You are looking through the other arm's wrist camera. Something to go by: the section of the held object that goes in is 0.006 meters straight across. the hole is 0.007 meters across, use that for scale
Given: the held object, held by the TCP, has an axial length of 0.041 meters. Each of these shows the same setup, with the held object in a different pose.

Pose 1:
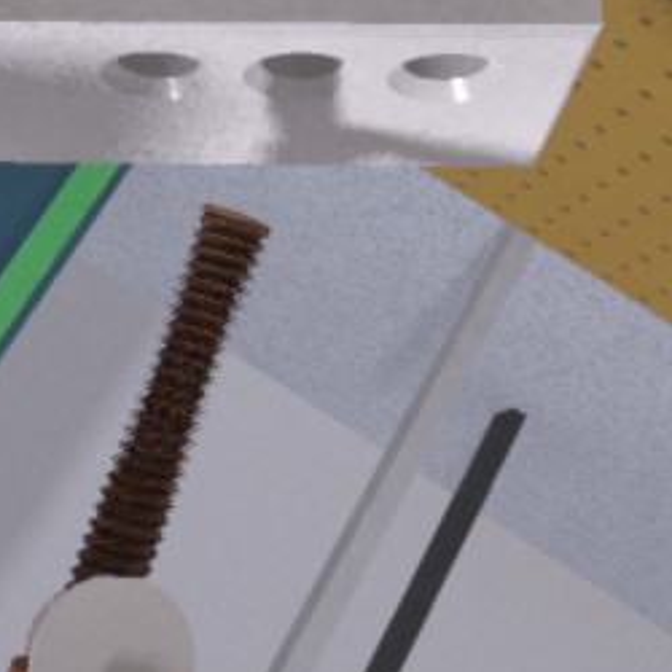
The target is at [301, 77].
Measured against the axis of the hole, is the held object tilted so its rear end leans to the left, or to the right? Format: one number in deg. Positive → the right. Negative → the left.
-18
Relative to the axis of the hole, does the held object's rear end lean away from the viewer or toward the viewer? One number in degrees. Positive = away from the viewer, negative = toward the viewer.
10
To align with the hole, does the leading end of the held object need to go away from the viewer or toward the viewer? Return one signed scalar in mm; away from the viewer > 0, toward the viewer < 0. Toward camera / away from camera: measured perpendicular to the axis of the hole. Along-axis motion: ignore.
1
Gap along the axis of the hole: 13 mm

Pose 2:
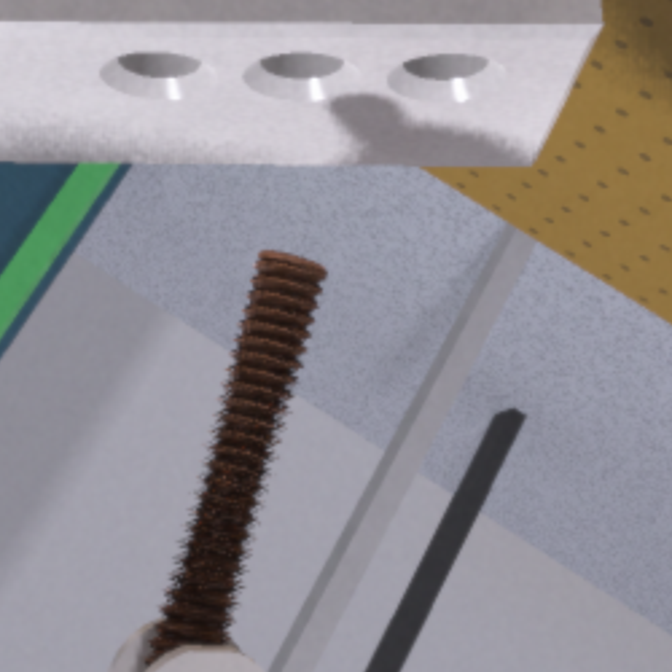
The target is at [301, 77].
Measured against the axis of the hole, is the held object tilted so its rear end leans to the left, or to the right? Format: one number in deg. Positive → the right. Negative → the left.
-15
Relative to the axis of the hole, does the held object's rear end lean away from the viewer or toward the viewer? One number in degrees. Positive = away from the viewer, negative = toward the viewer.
5
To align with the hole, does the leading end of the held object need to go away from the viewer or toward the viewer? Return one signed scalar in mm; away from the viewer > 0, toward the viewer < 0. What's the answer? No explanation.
-2
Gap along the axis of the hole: 15 mm

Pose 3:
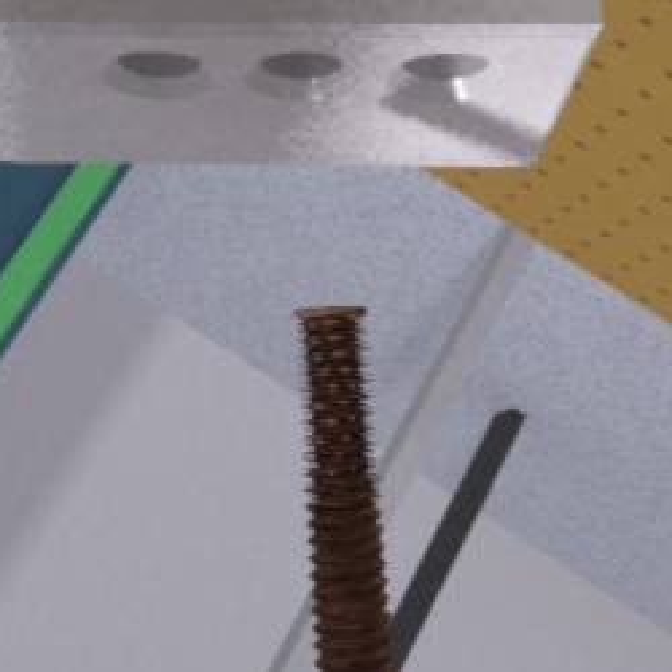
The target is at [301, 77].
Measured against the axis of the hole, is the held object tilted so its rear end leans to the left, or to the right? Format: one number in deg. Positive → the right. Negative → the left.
4
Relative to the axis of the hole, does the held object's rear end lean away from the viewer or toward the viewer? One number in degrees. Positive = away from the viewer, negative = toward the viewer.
11
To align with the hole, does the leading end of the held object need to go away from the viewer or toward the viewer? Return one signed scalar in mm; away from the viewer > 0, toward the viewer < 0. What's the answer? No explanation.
1
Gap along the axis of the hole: 20 mm

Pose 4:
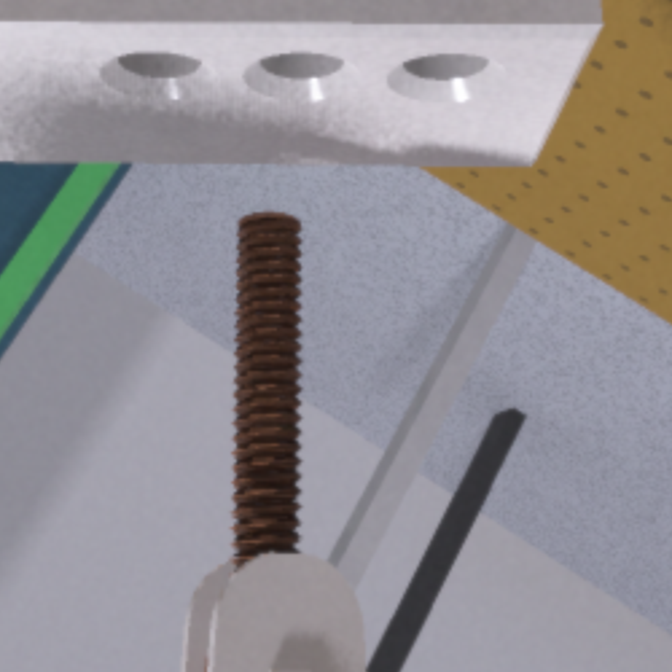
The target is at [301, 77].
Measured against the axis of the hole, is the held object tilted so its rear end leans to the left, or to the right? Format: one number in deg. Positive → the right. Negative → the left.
0
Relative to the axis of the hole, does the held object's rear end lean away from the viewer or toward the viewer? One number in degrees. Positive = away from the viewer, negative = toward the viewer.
-2
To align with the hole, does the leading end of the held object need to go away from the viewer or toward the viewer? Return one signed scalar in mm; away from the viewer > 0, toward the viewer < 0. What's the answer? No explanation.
-13
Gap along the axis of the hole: 8 mm

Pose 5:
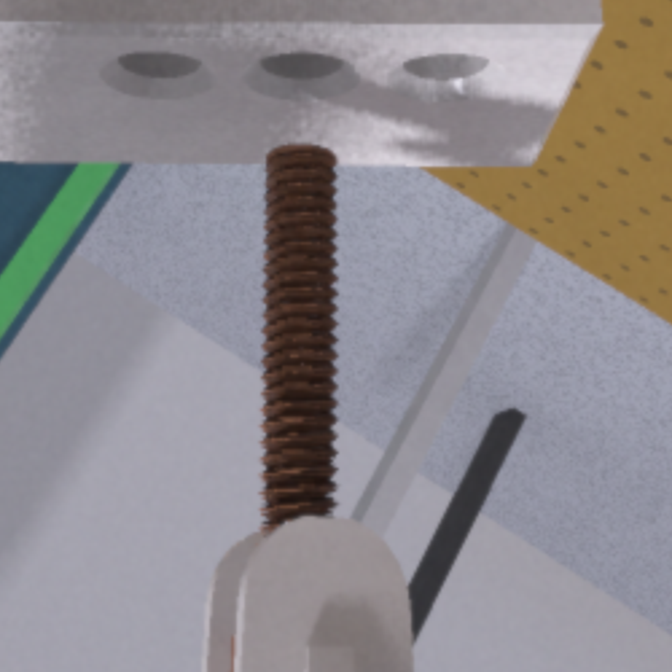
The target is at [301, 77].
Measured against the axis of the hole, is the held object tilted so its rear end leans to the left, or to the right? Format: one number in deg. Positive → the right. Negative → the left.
0
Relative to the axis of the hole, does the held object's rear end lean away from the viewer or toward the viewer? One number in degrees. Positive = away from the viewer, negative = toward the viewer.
0
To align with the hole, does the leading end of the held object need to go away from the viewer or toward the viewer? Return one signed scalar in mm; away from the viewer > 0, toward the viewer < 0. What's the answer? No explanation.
0
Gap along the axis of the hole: 7 mm

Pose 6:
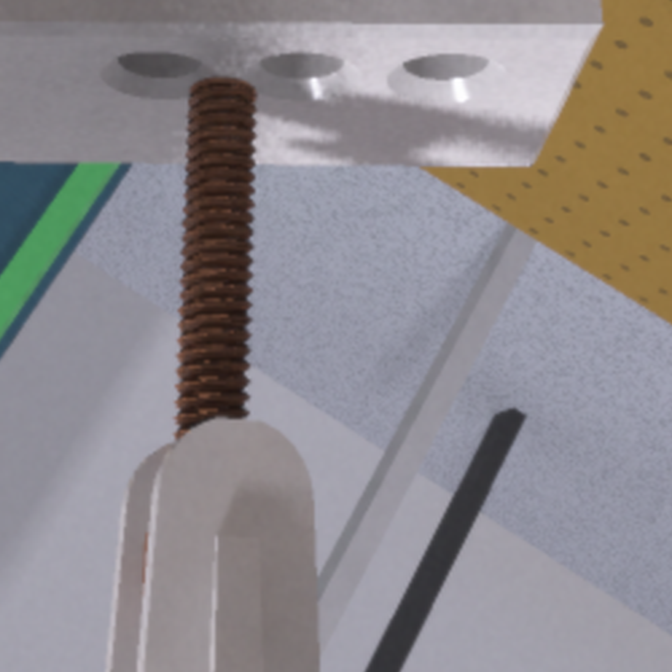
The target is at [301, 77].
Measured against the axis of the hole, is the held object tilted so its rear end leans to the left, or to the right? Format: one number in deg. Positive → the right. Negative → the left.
0
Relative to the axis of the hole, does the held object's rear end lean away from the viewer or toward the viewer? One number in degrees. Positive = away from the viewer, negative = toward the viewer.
0
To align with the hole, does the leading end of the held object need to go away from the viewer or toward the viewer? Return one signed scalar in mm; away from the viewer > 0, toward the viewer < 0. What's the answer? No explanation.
-2
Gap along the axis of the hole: 0 mm

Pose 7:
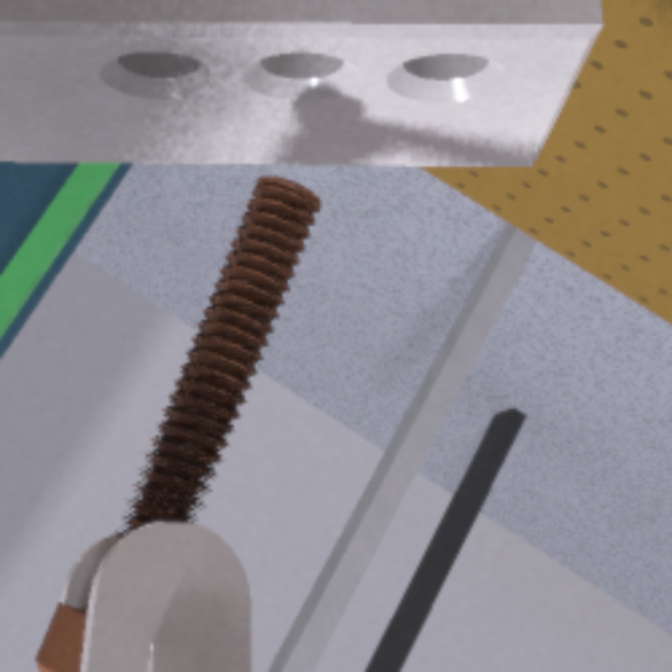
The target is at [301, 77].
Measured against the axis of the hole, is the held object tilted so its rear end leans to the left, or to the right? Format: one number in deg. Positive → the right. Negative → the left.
-20
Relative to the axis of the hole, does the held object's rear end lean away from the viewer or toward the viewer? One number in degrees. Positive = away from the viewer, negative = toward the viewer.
1
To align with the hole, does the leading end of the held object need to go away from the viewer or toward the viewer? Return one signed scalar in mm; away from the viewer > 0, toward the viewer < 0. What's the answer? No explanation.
-4
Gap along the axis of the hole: 9 mm

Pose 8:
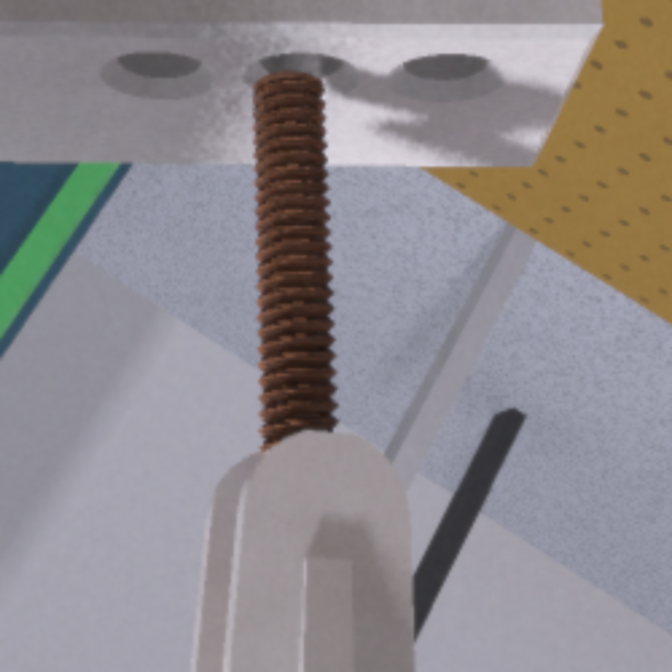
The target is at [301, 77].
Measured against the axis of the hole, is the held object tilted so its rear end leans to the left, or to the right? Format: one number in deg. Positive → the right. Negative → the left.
2
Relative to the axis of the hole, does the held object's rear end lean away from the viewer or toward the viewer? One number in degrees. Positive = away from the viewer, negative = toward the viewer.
-1
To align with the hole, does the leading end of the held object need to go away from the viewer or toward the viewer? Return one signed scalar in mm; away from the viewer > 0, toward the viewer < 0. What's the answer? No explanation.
2
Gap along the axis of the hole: 2 mm
